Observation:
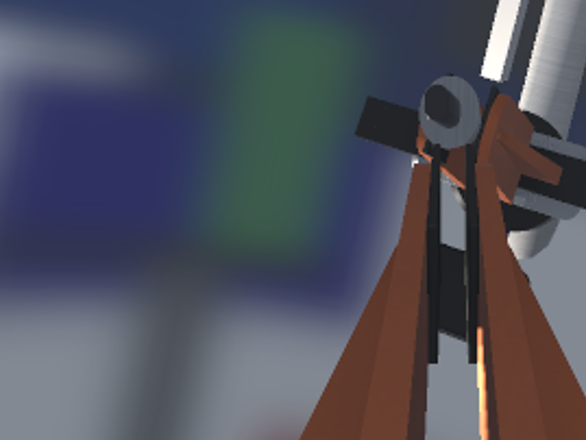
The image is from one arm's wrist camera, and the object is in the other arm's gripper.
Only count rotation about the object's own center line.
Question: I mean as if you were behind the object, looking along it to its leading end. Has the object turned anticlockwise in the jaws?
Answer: No
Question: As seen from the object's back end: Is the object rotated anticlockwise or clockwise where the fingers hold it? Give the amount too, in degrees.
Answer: Clockwise, 16°
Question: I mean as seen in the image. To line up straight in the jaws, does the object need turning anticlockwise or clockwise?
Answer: Clockwise
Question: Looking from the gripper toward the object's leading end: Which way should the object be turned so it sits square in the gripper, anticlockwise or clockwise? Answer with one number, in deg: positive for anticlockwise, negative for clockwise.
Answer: 16
